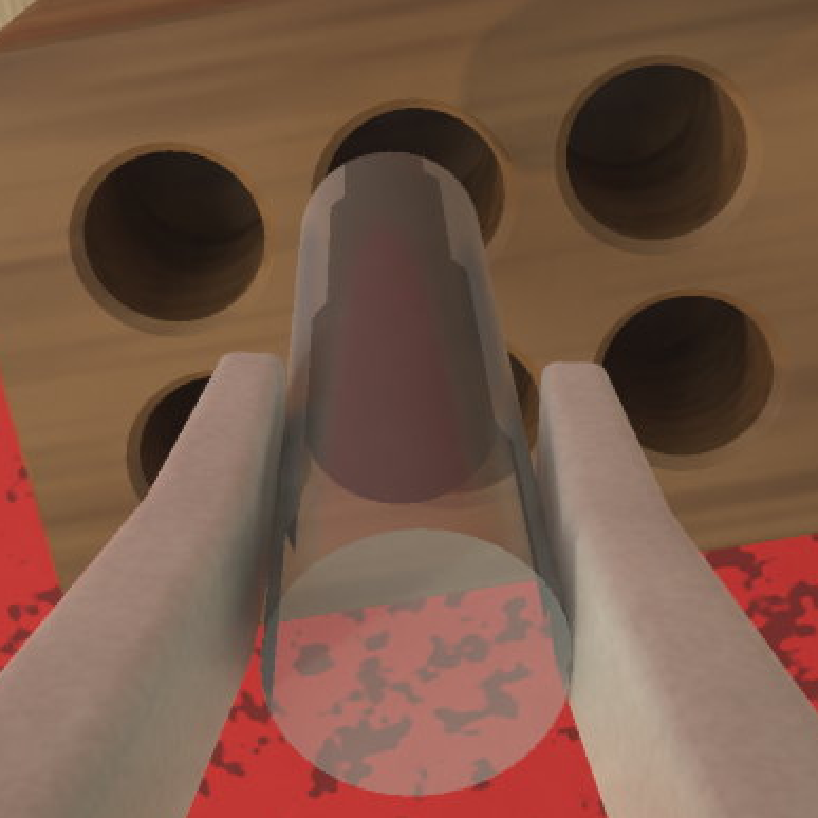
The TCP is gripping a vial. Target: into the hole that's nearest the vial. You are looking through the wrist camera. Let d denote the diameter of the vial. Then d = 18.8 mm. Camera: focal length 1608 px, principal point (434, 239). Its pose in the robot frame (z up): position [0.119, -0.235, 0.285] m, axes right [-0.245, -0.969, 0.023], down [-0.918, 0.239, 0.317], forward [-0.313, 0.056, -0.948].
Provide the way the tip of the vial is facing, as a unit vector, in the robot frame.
[0.02, 0.02, -1.00]

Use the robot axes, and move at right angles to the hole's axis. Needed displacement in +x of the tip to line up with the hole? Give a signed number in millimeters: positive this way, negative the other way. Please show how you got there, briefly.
Move right ≈ 2.8 mm, along [-0.24, -0.97, 0.00]
Move away from the camera ≈ 1.4 mm, along [-0.97, 0.24, 0.00]
x: 2.8 × -0.24 + 1.4 × -0.97 = -2.0 mm
Answer: -2.0

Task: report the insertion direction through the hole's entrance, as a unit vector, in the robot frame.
[0.00, 0.00, -1.00]

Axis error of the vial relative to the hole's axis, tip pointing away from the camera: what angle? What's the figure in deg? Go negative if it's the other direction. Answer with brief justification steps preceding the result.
Tip at (390, 234)
50 mm back along its center line: (403, 451)
If it were straight, that would be at (388, 440)
The difference has a component of 11.7 px away from the camera
At about 11.87 px/mm, that's 11.7 / 11.87 = 1.0 mm
Its rear end leans asin(1.0 / 50) = 1° that way, so its tip points towards the camera
Answer: -1

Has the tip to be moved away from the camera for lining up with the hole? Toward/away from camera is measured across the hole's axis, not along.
Yes

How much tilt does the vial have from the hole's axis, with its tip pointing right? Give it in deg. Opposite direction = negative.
-1

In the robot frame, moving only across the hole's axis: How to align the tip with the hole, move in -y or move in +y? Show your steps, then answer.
Move right ≈ 2.8 mm, along [-0.24, -0.97, 0.00]
Move away from the camera ≈ 1.4 mm, along [-0.97, 0.24, 0.00]
y: 2.8 × -0.97 + 1.4 × 0.24 = -2.4 mm
Answer: -y

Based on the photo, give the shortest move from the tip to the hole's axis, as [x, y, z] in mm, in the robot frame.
[-2.0, -2.3, 0.0]

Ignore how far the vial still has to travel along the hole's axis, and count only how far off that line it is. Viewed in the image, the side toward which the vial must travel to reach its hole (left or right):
Right

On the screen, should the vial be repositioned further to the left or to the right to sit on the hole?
It should be repositioned further to the right.

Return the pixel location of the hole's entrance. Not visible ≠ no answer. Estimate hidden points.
(414, 199)

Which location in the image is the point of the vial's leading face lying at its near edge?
(388, 157)

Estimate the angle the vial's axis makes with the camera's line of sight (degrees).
19°

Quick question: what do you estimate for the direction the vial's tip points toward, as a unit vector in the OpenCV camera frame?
[-0.05, -0.34, 0.94]

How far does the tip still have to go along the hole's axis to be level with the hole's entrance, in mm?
17.0 mm

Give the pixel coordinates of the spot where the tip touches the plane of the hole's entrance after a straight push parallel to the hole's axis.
(390, 188)

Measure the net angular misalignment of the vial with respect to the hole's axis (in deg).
2°
